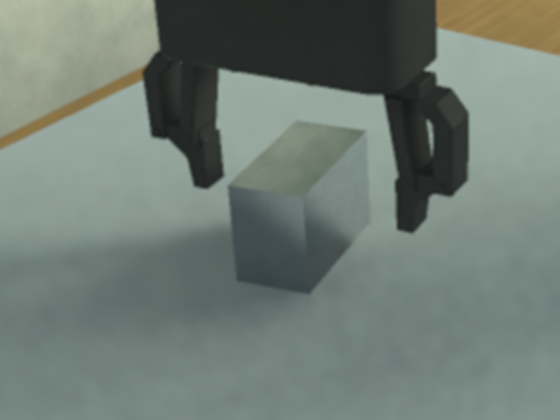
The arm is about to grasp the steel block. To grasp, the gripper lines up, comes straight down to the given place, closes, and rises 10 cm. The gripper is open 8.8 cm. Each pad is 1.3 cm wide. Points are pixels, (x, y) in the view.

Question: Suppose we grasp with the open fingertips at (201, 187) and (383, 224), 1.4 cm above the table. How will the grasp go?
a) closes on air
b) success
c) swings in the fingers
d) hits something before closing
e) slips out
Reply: b
